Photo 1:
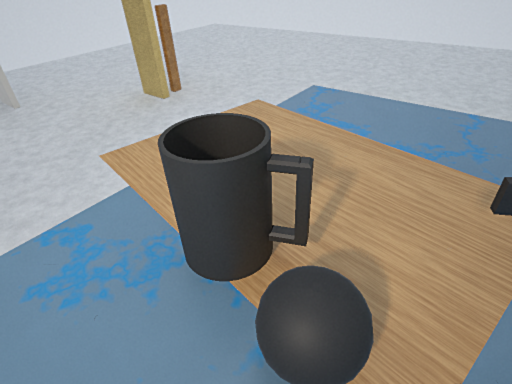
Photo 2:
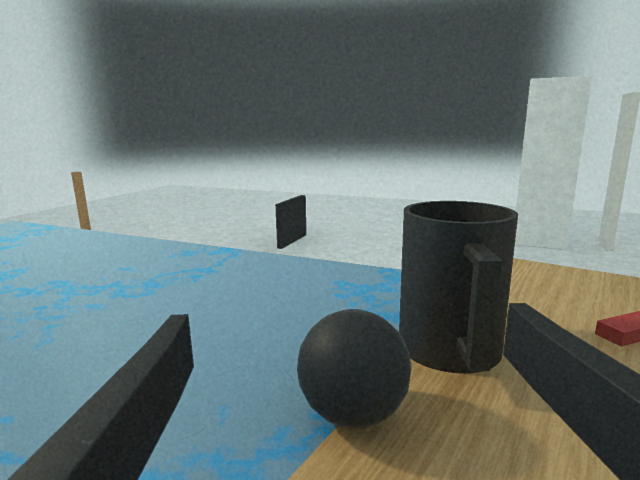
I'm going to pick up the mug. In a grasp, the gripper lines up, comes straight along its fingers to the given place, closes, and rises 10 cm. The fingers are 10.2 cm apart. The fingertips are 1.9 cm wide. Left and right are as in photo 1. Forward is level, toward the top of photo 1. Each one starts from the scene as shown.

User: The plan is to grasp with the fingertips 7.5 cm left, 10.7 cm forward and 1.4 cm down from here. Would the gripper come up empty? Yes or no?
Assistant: No

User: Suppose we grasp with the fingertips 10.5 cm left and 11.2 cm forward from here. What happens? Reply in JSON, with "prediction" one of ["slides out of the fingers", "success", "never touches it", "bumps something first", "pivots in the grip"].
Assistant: {"prediction": "success"}

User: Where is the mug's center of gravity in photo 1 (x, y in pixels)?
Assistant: (231, 204)

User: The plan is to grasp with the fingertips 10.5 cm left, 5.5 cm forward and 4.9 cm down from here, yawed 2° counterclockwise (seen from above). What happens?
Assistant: A finger hits the ball on the way in.

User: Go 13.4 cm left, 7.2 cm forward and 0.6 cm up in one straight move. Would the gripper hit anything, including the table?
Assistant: Yes.

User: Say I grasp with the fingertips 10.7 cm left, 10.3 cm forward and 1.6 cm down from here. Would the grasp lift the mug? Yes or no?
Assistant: Yes
